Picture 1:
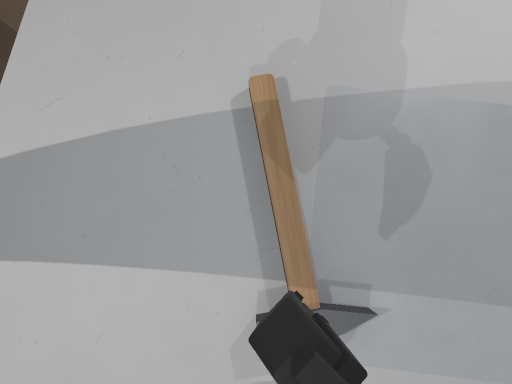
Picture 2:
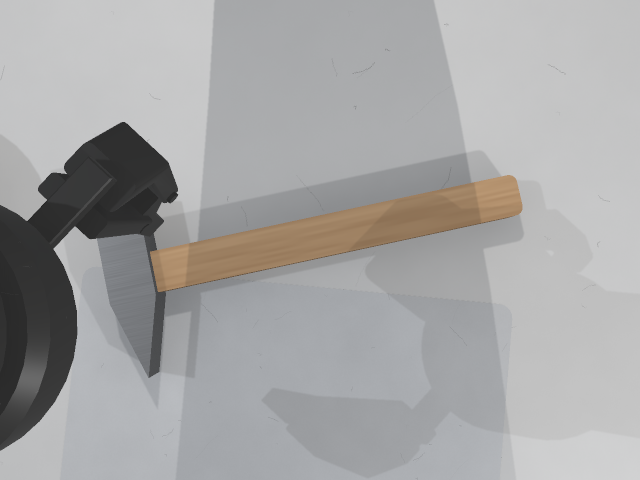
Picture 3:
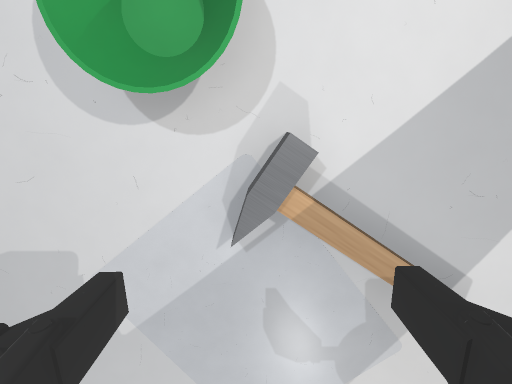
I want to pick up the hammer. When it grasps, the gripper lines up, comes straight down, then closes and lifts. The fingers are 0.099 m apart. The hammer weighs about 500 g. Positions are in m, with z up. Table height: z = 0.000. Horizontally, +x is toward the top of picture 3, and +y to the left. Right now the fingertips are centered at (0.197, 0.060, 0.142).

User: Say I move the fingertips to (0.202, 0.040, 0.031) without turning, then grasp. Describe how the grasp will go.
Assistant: The fingers miss it, and close on air.
